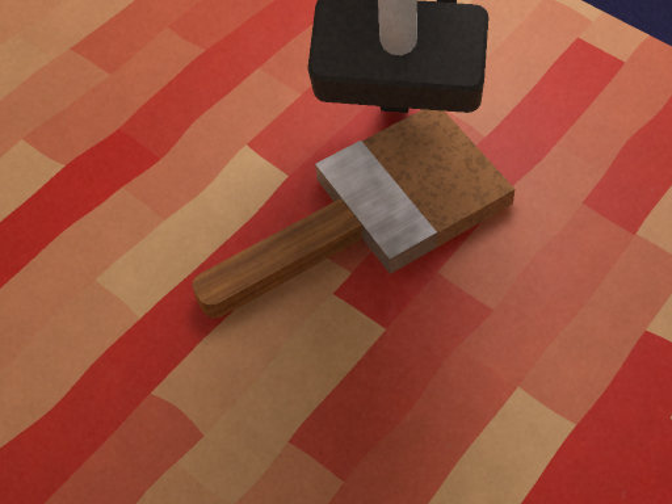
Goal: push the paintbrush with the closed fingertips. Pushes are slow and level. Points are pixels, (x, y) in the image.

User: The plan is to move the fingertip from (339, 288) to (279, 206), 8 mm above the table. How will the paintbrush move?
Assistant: It slides, and turns clockwise by about 30° (seen from above).
